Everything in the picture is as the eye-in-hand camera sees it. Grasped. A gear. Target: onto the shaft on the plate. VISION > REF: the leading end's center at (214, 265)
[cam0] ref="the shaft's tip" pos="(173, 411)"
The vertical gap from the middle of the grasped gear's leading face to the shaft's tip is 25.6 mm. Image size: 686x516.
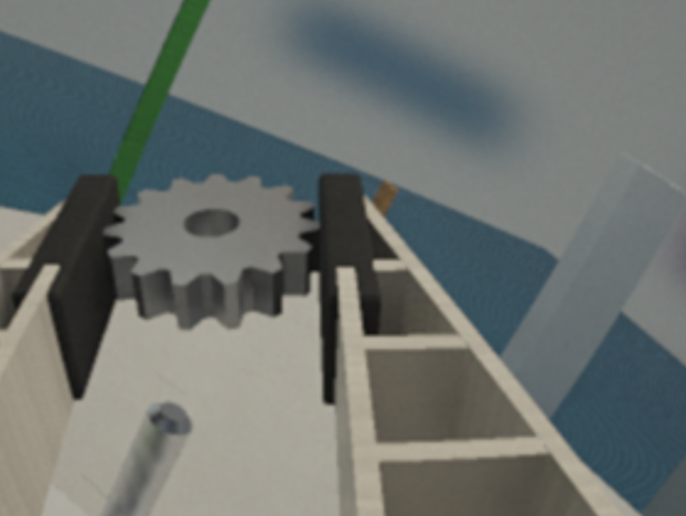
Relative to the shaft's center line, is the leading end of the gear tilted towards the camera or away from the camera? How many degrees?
16 deg away
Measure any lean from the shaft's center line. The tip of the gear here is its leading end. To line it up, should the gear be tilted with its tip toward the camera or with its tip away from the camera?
Tilt it 16° with its tip toward the camera.
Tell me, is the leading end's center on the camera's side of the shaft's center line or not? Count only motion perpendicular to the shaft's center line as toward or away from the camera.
no
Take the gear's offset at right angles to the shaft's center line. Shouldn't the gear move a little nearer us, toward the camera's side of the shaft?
Yes
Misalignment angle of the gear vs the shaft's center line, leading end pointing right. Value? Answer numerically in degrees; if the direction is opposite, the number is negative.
+24
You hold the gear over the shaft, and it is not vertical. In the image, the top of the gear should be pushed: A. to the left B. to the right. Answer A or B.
B
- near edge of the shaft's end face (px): (170, 418)
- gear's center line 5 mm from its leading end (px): (212, 237)
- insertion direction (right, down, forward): [-0.44, 0.86, 0.27]
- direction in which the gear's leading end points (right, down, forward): [0.00, 0.86, 0.51]
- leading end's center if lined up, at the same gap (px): (236, 281)
